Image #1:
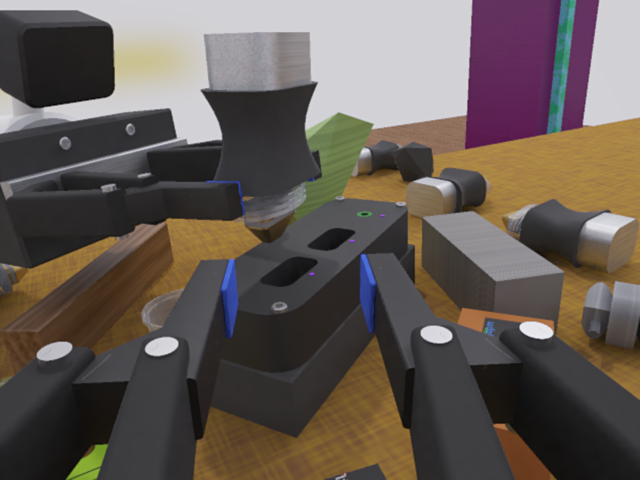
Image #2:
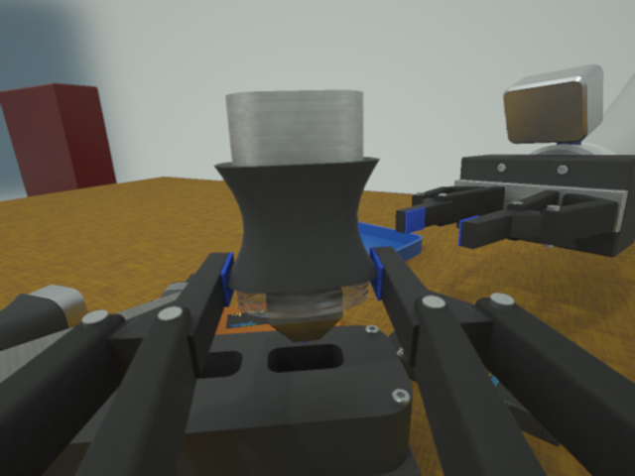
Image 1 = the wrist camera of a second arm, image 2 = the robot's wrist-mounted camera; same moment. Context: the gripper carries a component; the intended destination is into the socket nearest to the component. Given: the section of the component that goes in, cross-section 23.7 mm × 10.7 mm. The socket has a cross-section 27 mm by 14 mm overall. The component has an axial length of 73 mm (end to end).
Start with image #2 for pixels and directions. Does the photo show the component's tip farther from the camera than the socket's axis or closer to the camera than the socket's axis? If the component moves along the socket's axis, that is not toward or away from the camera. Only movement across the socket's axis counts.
Closer
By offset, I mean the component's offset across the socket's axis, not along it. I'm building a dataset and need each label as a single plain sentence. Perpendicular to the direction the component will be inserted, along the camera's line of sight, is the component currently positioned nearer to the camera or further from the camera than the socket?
It is positioned nearer to the camera.
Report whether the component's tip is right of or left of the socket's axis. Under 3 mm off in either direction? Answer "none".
none
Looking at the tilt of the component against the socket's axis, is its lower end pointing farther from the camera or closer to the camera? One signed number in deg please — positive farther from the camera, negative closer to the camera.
-2
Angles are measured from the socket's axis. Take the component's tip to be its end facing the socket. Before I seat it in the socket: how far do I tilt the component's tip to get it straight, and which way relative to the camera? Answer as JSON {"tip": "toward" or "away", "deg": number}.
{"tip": "away", "deg": 2}
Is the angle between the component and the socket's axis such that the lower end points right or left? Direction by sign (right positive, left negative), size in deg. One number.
+1
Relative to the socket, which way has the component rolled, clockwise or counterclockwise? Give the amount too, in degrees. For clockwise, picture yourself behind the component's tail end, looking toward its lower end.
Counterclockwise, 2°
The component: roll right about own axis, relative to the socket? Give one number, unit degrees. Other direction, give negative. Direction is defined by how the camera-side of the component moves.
+2
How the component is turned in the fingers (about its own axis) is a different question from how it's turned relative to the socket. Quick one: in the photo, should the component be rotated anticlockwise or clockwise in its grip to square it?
It should be rotated clockwise in its grip.
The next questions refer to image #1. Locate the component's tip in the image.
(272, 238)
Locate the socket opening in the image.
(290, 270)
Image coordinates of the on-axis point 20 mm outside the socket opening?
(285, 222)
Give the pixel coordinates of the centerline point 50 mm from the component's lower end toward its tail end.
(263, 104)
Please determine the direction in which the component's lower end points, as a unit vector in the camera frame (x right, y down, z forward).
[0.02, 0.93, 0.37]
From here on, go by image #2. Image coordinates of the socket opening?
(305, 357)
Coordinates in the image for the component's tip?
(306, 337)
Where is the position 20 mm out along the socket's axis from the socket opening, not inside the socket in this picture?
(303, 307)
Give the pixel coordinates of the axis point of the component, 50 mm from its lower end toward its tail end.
(298, 183)
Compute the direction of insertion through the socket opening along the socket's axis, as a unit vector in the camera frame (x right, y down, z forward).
[0.02, 0.95, 0.31]
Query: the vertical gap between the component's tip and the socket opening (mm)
12.7 mm
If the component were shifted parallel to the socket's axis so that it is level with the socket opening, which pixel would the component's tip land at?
(307, 370)
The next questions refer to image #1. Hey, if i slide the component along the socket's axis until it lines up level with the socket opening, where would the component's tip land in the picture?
(275, 268)
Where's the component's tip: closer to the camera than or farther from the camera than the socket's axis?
Farther
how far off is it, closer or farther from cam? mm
farther, 3.6 mm
